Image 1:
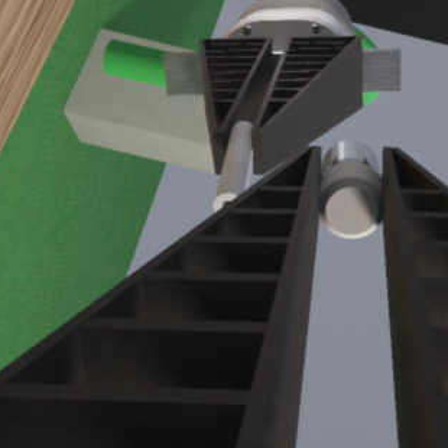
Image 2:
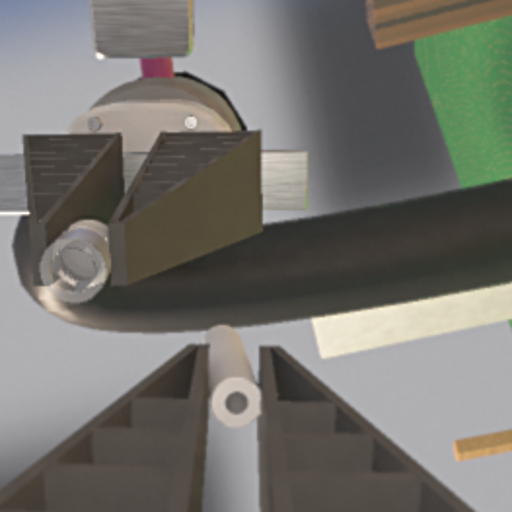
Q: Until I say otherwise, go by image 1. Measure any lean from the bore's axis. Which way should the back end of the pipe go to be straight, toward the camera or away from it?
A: Away from the camera, by 6°.

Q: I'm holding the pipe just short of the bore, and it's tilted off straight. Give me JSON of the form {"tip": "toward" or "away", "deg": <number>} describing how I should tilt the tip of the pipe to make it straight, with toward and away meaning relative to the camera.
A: {"tip": "toward", "deg": 6}

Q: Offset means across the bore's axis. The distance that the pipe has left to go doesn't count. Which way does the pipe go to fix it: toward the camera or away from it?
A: Toward the camera, 19.8 mm.

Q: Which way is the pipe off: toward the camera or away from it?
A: Away from the camera, 19.8 mm.

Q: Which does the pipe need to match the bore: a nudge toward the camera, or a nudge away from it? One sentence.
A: It needs a nudge toward the camera.

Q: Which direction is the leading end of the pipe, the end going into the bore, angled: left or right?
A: right

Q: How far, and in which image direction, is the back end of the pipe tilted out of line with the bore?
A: 4° to the left

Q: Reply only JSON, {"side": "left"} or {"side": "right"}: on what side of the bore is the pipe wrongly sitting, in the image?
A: {"side": "left"}

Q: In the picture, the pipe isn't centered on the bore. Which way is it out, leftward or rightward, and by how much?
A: Leftward, 27.2 mm

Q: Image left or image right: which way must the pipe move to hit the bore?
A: Image right
